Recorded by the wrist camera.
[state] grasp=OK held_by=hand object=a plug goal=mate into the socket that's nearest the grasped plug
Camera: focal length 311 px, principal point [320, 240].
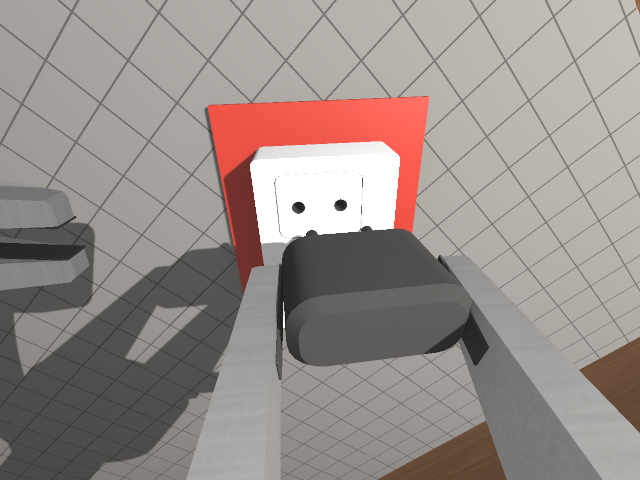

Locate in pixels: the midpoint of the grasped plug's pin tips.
[339, 232]
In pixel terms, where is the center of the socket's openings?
[319, 206]
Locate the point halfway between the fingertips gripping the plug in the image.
[360, 268]
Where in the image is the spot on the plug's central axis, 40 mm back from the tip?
[371, 305]
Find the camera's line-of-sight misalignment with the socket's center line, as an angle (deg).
23.0 degrees
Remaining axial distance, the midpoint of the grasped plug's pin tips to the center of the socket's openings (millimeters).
34.9 mm
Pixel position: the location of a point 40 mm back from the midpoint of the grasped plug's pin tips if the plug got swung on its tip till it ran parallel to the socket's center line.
[360, 312]
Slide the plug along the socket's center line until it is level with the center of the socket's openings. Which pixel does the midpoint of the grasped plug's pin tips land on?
[329, 196]
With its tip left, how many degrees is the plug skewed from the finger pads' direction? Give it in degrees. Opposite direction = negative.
3.7
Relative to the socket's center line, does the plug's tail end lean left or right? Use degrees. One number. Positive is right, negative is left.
4.1
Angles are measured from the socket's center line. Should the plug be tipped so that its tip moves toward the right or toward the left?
Its tip should move toward the right.
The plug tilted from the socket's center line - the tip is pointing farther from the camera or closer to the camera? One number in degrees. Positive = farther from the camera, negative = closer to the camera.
1.7
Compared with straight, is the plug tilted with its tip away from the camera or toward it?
It's tilted with its tip away from the camera.
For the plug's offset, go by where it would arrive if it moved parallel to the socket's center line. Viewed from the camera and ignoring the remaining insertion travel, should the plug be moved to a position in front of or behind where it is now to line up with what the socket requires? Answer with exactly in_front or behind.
behind
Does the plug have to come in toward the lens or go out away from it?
out
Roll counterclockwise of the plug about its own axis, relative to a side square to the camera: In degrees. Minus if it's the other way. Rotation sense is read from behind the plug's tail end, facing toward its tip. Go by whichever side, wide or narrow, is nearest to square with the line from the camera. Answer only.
-21.9
